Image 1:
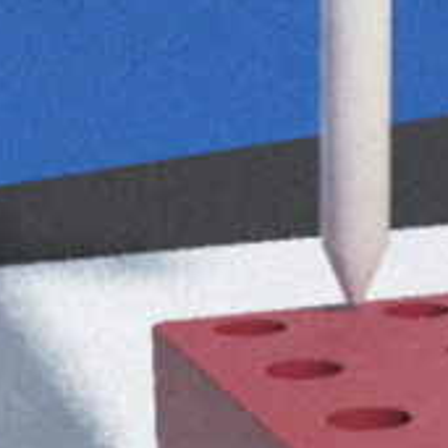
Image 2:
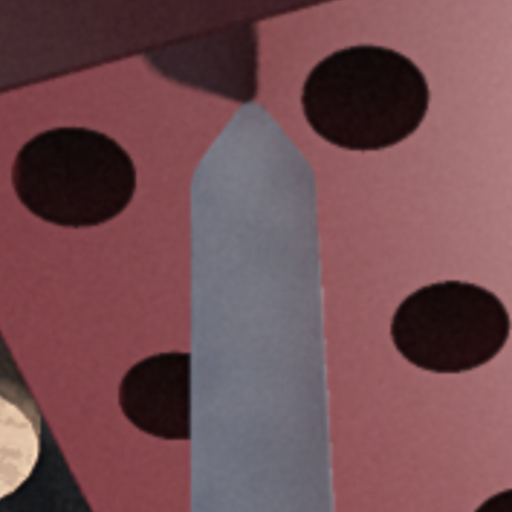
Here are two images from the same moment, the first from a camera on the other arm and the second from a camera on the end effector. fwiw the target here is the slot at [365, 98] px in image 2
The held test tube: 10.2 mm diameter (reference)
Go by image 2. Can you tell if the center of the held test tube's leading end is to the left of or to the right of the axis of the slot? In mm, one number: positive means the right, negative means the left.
-9.6
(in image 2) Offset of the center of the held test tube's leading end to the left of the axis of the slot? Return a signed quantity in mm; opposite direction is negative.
9.6
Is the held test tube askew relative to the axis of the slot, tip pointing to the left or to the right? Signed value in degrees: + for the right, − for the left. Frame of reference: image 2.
-1
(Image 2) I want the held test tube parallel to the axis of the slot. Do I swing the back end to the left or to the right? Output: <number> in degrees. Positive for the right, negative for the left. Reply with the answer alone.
-1
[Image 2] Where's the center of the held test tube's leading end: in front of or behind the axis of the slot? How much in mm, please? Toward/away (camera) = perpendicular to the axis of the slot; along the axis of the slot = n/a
Behind, 0.1 mm
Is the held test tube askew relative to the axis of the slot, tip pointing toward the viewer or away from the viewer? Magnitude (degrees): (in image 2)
Toward, 5°
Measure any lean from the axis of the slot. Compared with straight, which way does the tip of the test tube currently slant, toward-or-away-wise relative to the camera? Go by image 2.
Toward the camera
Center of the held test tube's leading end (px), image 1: (354, 301)
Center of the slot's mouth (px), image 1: (417, 310)
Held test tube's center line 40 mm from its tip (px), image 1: (355, 43)
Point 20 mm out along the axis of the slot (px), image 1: (415, 182)
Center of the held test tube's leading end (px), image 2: (251, 114)
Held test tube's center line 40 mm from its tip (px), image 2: (261, 467)
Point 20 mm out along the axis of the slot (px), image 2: (372, 242)
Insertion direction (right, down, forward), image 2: [0.00, -0.59, 0.81]
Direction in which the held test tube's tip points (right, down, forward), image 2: [-0.02, -0.66, 0.75]
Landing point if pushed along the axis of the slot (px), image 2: (251, 102)
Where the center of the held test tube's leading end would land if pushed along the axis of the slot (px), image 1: (354, 313)
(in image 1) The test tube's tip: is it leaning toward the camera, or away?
away
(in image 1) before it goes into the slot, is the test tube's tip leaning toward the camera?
no
